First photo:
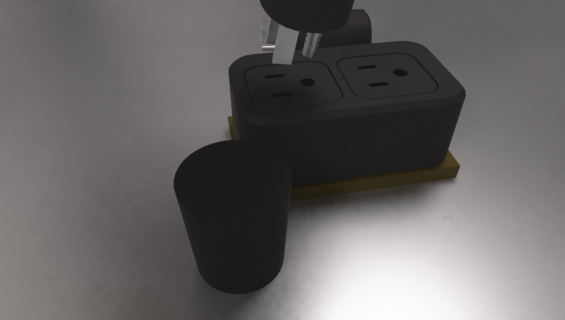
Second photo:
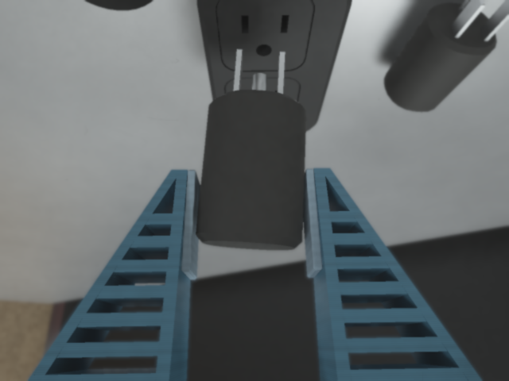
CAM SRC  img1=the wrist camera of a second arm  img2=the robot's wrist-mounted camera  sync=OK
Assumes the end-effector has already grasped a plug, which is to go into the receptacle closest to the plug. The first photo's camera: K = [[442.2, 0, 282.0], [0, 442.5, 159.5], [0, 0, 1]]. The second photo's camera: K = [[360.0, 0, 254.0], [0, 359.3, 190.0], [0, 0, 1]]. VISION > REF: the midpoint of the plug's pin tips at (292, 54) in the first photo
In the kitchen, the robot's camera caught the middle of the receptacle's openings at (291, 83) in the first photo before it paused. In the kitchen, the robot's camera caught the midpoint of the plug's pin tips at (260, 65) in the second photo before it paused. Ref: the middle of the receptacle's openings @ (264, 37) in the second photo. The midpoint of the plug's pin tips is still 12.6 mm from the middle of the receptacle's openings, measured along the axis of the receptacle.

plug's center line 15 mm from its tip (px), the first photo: (302, 13)
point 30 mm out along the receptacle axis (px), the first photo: (293, 2)
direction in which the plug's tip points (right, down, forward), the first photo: [-0.19, 0.71, 0.68]
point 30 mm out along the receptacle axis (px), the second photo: (266, 111)
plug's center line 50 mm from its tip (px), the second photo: (250, 221)
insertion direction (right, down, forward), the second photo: [-0.02, -0.92, 0.40]
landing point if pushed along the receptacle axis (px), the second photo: (259, 36)
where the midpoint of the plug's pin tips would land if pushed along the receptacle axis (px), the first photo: (291, 86)
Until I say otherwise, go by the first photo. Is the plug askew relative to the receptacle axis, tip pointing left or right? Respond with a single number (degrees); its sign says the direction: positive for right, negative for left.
-11
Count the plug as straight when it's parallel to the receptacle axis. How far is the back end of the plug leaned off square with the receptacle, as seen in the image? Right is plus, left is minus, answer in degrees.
11°
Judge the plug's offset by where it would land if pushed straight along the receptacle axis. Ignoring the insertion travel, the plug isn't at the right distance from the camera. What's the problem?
It's too close to the camera.
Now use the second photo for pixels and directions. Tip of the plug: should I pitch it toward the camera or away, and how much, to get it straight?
Away, 10°
